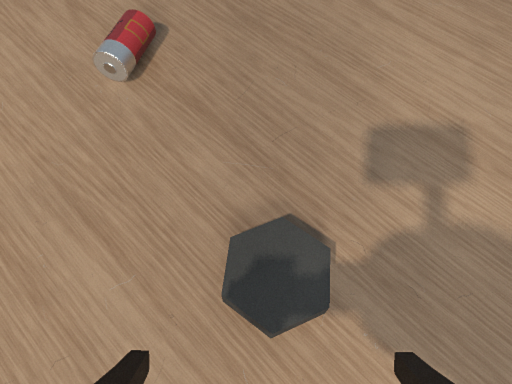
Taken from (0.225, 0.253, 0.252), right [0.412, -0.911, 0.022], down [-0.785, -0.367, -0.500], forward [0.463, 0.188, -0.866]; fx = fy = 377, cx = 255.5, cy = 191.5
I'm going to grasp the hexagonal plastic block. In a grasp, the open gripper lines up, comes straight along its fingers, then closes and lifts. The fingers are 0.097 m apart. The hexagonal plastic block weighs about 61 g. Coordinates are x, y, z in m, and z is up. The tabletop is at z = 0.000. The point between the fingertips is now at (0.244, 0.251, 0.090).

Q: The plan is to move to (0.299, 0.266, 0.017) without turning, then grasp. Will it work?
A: Yes.

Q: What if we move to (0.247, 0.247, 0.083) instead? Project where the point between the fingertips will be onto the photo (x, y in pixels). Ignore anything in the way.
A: (282, 359)
